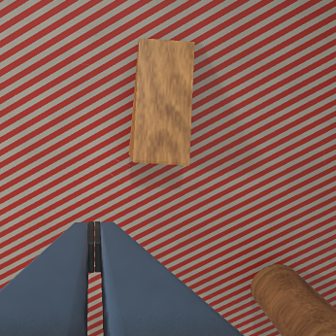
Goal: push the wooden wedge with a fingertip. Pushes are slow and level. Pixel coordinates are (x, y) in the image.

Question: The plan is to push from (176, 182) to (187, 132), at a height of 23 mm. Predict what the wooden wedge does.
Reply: It slides, and turns counterclockwise by about 15° (seen from above).
